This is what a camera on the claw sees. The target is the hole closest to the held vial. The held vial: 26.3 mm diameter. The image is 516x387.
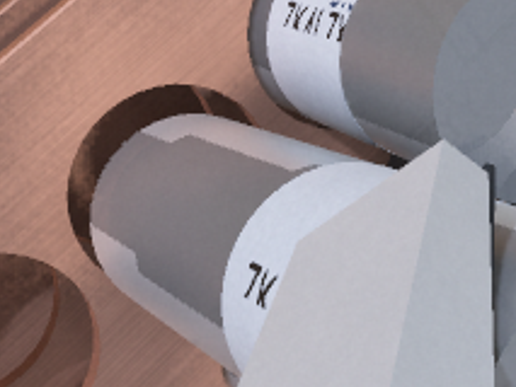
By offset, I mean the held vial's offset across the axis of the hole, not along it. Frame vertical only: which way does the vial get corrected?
Toward the top

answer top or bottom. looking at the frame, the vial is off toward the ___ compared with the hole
bottom

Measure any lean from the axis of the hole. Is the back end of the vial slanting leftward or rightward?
It slants rightward.

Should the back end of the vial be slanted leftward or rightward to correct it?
It should be slanted leftward.

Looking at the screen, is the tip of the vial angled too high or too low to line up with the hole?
Too low

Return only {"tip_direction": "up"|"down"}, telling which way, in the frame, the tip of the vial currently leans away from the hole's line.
{"tip_direction": "down"}

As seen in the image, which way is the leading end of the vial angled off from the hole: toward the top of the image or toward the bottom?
bottom
